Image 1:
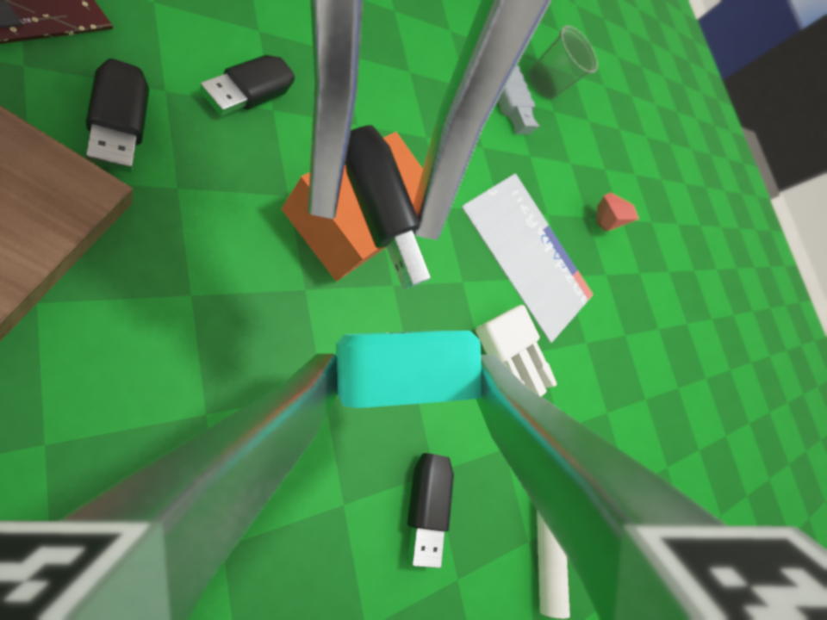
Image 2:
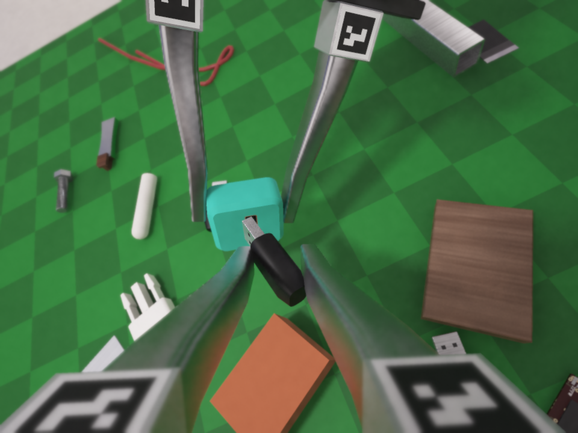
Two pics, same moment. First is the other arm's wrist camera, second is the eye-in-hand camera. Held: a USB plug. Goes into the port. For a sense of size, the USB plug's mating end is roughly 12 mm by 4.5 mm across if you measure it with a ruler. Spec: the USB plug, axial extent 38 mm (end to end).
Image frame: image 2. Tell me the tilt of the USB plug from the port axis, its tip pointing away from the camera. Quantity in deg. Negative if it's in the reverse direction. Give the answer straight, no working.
-1
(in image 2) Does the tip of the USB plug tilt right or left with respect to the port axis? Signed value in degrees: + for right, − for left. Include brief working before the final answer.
Tip at x=247, y=227
30 mm back along its center line: x=285, y=279
If it were straight, that would be at x=259, y=288
The difference has a component of 27.9 px right
At about 2.75 px/mm, that's 27.9 / 2.75 = 10.1 mm
Its tail end leans asin(10.1 / 30) = 20° that way, so its tip points left
Final answer: -20
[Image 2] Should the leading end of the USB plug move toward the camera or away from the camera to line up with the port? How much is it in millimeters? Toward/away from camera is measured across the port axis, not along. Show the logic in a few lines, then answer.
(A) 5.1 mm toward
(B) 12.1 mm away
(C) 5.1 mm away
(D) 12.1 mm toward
Image 2: tip at x=247, y=227, port at x=251, y=224
Image 1: tip at x=416, y=284, port at x=398, y=333
Let g be the gap along the axis, d the offset away from image 2's camera, and s the offset to the right in image 2
s ≈ -2.0 mm
In image 2 it looks 0.8 mm out along the axis: 0.75 g + 0.66 d + 0.01 s = 0.8
In image 1 it looks 11.6 mm out along the axis: 1.0 g + 0.01 d = 11.6
Solving: g = 11.7 mm, d = -12.1 mm
Final answer: B
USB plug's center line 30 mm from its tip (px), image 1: x=370, y=168
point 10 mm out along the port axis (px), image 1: x=397, y=295
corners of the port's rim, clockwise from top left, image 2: x=245, y=216, x=256, y=215, x=258, y=232, x=248, y=234
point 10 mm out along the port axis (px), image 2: x=255, y=240
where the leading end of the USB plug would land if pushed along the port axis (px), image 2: x=244, y=208
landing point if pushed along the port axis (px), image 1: x=417, y=333
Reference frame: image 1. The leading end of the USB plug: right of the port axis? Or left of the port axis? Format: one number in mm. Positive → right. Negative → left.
4.8
